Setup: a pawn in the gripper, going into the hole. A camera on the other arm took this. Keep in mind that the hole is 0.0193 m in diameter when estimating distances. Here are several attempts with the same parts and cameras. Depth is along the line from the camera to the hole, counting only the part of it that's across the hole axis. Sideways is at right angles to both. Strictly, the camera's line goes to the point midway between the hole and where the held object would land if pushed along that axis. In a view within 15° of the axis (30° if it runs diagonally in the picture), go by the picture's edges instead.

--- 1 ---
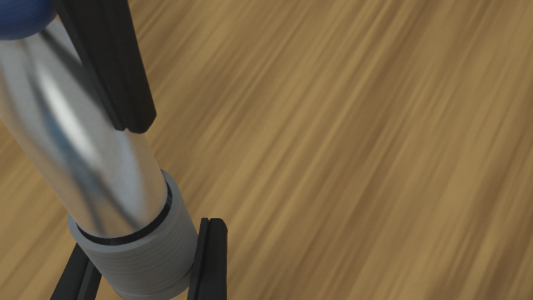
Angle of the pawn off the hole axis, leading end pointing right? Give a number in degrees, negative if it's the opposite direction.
0
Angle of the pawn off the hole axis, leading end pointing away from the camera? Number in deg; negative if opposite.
0
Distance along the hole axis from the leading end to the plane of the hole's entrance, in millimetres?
1.5 mm

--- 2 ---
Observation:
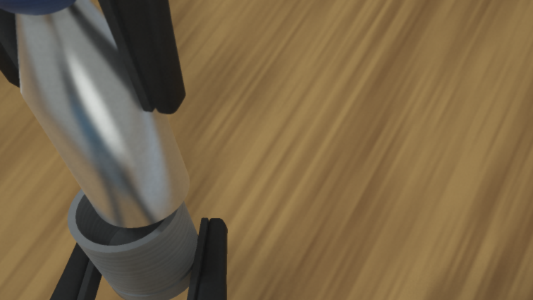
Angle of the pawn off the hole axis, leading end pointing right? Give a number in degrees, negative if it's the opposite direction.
0
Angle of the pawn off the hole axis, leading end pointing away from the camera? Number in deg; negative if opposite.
-1
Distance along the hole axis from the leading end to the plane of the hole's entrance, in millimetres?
5.0 mm

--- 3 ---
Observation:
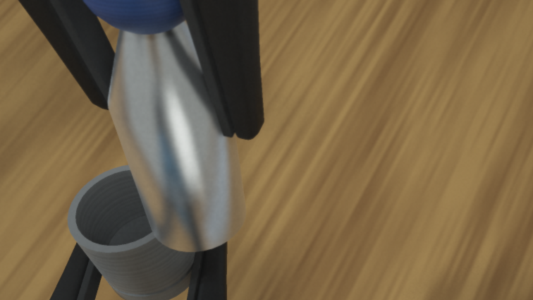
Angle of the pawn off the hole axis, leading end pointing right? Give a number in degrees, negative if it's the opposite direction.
-5
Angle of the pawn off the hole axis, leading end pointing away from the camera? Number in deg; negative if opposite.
-4
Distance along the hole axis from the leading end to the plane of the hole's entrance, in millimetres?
1.7 mm

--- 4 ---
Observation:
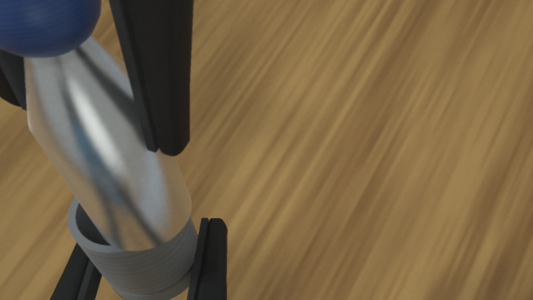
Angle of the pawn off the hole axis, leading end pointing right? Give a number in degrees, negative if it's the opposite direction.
0
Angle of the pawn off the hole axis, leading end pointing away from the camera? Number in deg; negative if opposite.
0
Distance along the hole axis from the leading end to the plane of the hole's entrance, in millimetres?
0.3 mm

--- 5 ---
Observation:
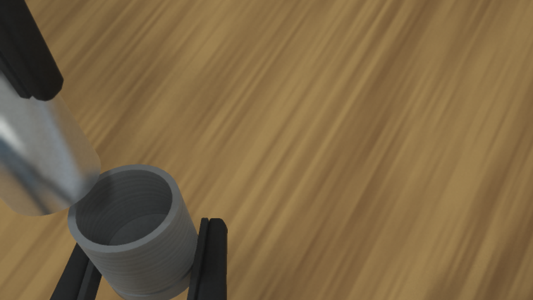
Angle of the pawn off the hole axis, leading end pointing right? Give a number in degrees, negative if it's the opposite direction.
2
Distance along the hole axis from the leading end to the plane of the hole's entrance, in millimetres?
7.0 mm

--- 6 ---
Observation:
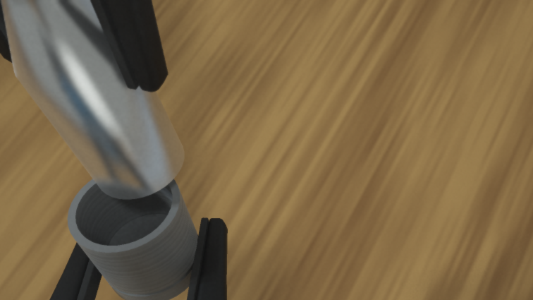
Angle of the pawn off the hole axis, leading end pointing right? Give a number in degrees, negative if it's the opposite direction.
4
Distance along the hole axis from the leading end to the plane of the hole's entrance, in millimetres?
4.0 mm

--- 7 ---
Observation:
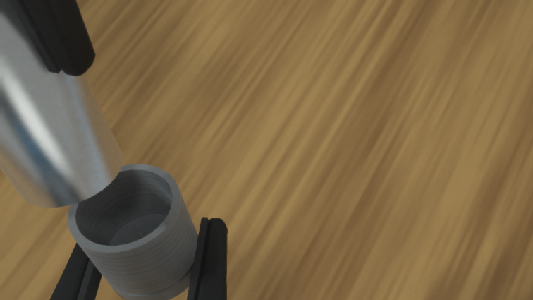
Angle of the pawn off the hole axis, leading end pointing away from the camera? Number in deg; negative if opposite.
-6
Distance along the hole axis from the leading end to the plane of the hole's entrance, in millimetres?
12.6 mm
